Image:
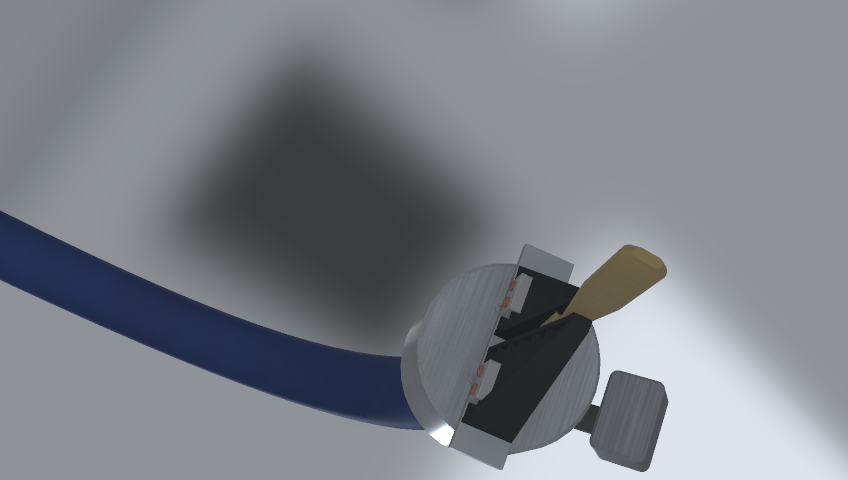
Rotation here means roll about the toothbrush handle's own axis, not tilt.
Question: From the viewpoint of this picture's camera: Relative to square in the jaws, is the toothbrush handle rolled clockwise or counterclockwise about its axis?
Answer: Clockwise
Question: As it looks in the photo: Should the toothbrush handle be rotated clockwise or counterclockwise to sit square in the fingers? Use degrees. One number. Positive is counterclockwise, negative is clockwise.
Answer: 8
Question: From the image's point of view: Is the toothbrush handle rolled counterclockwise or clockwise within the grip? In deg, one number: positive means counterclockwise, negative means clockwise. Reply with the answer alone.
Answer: -8
